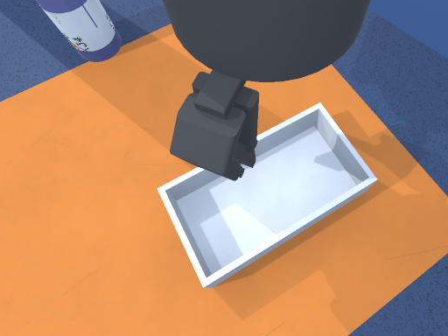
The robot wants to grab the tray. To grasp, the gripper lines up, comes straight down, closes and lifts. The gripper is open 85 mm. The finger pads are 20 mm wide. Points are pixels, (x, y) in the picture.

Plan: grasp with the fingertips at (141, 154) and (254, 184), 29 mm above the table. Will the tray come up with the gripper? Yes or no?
Yes
